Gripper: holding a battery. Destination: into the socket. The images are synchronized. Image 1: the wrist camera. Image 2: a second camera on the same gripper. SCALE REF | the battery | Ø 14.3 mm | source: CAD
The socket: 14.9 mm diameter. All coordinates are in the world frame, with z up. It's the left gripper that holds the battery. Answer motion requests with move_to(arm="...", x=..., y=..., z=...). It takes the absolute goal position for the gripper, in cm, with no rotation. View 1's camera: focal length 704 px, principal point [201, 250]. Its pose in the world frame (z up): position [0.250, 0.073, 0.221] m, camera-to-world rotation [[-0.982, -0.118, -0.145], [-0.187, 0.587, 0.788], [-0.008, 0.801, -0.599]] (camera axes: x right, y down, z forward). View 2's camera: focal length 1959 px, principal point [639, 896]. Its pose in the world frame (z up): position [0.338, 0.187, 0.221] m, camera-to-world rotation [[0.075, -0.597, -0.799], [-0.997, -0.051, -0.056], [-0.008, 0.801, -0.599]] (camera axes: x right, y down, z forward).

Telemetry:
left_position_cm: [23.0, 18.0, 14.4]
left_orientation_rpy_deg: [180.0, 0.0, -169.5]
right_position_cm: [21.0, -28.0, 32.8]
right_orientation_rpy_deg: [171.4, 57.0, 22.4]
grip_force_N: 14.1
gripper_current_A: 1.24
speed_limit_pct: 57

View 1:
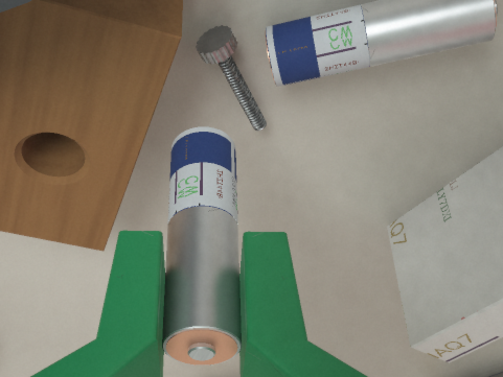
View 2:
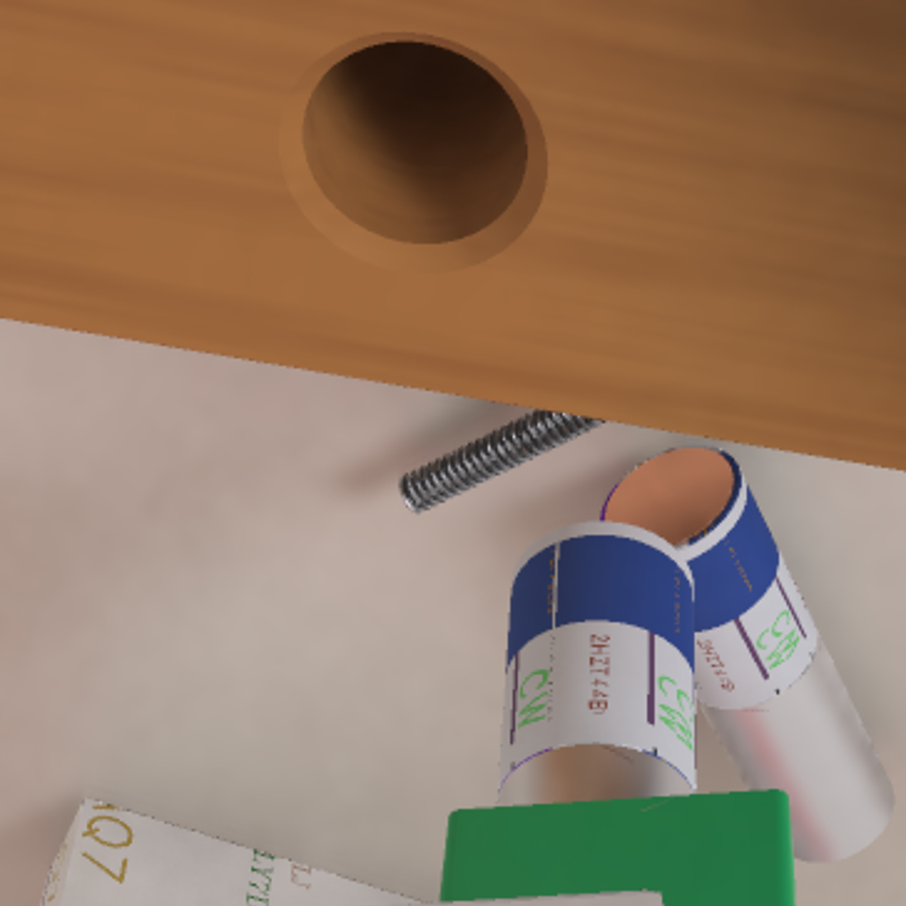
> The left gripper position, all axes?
[23.0, 18.0, 14.4]

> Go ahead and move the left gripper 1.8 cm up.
move_to(arm="left", x=23.0, y=18.0, z=16.2)

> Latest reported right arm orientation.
[171.4, 57.0, 22.4]

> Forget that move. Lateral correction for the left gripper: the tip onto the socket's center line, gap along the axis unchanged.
move_to(arm="left", x=26.3, y=19.5, z=14.4)
